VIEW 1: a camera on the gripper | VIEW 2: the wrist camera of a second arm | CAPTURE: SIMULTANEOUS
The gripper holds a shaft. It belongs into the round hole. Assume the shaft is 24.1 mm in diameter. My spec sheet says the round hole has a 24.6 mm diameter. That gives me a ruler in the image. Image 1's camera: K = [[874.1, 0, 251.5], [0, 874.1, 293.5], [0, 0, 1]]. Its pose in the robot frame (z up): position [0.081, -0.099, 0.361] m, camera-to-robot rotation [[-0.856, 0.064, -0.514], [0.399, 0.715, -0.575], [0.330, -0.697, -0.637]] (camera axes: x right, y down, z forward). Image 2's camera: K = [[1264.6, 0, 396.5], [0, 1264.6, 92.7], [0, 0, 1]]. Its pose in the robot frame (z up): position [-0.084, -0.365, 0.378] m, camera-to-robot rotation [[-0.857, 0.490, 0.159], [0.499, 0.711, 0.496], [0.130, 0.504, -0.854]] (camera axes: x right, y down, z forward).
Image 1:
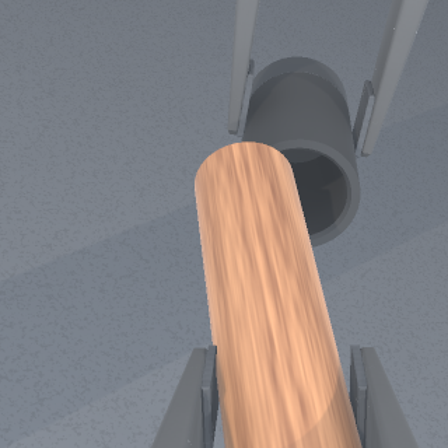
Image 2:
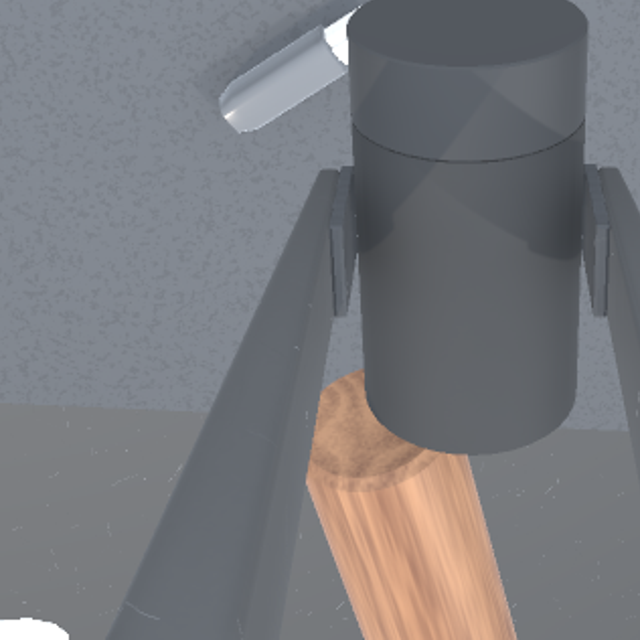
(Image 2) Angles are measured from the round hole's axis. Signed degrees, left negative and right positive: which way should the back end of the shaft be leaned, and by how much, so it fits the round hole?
-10.5°
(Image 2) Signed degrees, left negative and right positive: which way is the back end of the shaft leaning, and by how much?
+10.5°
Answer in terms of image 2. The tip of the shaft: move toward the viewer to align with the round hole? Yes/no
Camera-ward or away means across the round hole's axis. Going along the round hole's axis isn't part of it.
no
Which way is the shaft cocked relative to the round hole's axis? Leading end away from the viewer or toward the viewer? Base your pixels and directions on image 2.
toward
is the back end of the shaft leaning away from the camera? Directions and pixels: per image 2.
yes
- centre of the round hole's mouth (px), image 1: [298, 196]
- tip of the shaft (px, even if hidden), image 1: [243, 180]
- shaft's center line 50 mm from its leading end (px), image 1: [270, 329]
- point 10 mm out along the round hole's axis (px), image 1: [298, 216]
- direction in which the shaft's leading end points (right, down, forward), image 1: [-0.12, -0.70, 0.71]
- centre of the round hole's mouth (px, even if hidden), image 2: [470, 384]
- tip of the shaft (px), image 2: [371, 419]
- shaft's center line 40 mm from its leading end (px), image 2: [426, 590]
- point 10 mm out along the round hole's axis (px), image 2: [470, 438]
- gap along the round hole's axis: 3.4 mm
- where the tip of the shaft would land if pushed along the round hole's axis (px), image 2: [370, 400]
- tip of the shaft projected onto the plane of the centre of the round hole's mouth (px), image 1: [244, 173]
